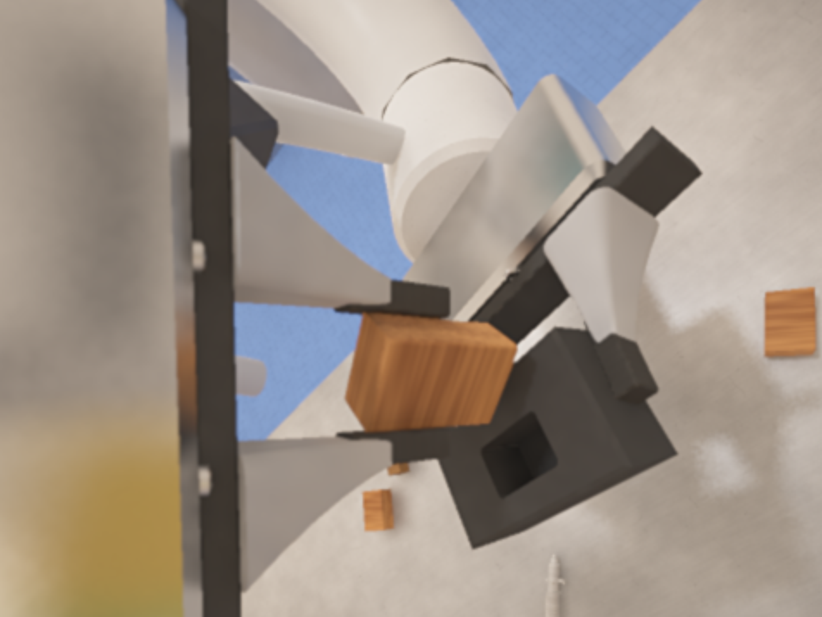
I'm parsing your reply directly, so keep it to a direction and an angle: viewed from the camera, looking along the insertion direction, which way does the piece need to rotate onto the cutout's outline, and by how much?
clockwise 27.0°

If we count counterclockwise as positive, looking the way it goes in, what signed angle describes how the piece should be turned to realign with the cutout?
-27.0°

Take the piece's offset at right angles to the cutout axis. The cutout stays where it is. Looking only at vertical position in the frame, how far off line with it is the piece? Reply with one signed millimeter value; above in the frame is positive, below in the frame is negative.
+21.9 mm

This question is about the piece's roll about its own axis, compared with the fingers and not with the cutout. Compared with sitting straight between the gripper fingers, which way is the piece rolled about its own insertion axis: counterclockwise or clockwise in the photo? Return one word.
clockwise

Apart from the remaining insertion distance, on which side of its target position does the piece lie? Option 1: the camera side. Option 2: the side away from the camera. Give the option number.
2

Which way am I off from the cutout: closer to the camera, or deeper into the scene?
Deeper into the scene.

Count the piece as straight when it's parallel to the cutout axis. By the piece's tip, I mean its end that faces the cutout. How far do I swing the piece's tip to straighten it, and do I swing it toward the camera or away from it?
5.2°, away from the camera

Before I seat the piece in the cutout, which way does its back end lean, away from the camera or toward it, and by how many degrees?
Away from the camera, by 5.2 degrees.
